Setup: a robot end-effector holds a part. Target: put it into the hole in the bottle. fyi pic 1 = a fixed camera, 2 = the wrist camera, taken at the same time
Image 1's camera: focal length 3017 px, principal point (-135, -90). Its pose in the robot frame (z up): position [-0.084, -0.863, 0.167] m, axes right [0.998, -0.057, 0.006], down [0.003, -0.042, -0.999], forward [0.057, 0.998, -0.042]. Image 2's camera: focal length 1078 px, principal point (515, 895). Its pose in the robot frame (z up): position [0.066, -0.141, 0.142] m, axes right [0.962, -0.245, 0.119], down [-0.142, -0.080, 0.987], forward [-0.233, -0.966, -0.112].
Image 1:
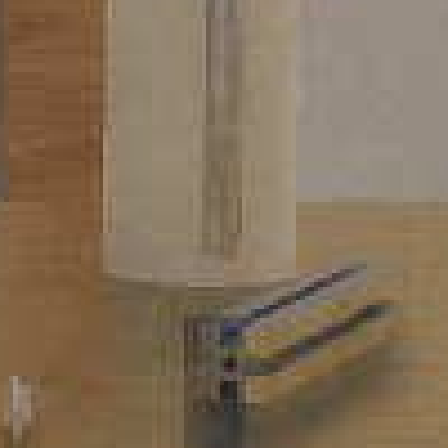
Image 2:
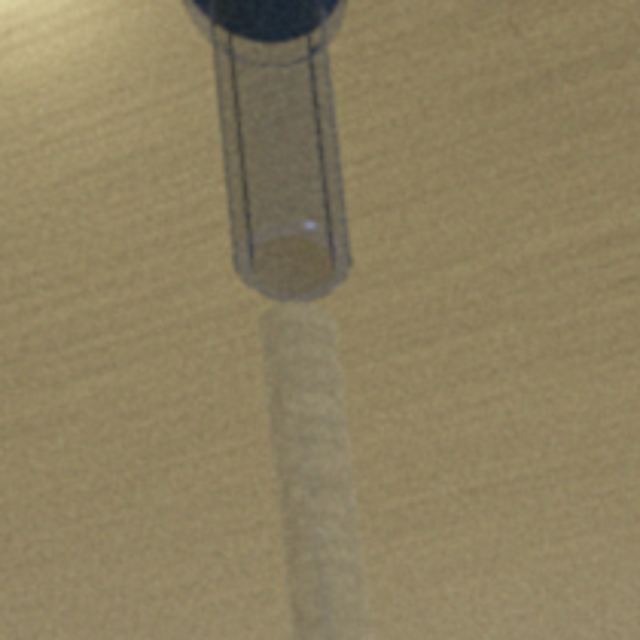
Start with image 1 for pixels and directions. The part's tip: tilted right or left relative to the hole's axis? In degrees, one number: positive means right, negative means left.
0
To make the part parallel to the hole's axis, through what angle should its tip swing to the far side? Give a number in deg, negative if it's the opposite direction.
0
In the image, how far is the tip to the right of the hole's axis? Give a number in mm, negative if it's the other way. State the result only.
1
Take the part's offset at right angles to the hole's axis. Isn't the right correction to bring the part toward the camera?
Yes
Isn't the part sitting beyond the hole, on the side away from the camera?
Yes
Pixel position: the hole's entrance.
(215, 319)
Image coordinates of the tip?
(221, 257)
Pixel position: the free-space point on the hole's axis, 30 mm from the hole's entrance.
(217, 175)
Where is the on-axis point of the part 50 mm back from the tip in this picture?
(226, 18)
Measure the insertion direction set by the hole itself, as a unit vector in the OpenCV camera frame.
[-0.01, 1.00, 0.04]
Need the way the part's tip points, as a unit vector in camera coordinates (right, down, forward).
[-0.01, 1.00, 0.04]
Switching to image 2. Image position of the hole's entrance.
(293, 265)
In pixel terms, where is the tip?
(297, 327)
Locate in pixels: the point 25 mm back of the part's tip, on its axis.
(322, 553)
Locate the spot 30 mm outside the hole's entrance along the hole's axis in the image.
(319, 519)
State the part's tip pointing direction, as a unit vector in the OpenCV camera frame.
[-0.13, -0.99, 0.11]
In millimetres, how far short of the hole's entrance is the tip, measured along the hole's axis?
12 mm
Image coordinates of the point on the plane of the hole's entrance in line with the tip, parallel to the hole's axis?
(286, 221)
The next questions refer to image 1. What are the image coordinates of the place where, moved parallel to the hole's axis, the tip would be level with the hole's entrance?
(221, 314)
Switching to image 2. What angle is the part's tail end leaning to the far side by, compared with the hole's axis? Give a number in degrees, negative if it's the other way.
0
